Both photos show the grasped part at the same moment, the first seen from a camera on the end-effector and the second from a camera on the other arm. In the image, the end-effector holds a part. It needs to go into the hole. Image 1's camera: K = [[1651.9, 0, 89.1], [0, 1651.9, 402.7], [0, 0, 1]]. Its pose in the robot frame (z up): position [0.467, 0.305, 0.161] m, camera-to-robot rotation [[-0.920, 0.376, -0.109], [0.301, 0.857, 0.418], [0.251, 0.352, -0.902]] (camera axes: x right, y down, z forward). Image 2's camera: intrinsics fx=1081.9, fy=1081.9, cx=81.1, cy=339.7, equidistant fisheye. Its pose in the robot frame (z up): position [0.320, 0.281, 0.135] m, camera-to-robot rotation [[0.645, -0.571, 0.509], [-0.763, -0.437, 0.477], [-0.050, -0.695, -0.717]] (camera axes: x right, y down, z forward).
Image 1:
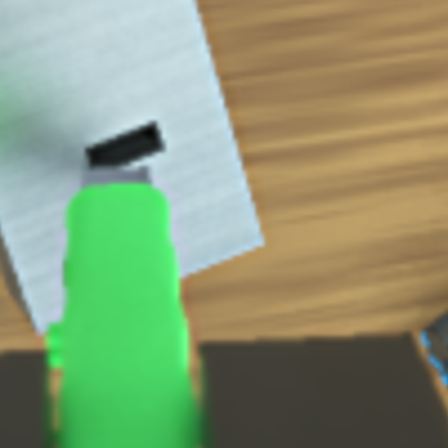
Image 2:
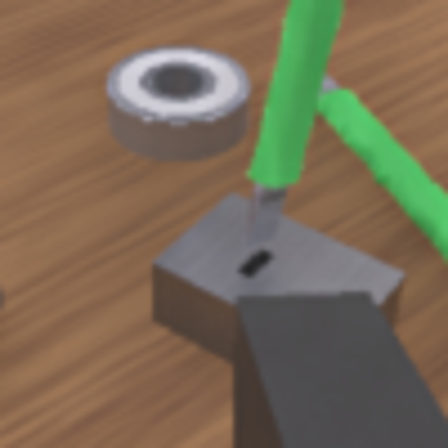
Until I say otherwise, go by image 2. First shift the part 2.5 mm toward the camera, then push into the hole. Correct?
Not yet. Tilt the part's rear end 9° left and 12° toward the camera, pivoting on its tip. Turn it 15° counterclockwise, as seen from its rear end. Then make that move, and slide it straight in.
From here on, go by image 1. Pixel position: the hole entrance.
[124, 149]
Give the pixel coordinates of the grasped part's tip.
[116, 177]
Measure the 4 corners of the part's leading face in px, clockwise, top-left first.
[82, 169], [149, 165], [150, 185], [83, 188]
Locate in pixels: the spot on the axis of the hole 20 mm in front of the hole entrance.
[190, 200]
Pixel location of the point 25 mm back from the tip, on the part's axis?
[120, 269]
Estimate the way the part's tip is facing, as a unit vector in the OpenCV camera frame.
[0.00, -0.41, 0.91]
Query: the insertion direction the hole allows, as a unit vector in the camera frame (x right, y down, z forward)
[-0.25, -0.35, 0.90]
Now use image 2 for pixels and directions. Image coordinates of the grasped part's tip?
[257, 240]
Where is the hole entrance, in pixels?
[255, 263]
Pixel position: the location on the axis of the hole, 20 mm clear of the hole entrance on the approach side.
[263, 168]
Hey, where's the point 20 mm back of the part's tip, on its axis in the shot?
[285, 132]
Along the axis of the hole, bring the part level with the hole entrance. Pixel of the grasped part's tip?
[256, 253]
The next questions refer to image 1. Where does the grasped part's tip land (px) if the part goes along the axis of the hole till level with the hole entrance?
[107, 169]
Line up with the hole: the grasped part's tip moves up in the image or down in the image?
Up
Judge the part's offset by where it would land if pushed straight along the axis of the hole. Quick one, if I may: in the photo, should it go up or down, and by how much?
Up, 1.8 mm
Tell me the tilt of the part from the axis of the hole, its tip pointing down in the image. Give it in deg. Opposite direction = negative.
-3
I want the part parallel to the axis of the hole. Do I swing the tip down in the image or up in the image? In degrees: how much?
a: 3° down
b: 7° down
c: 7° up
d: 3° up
a
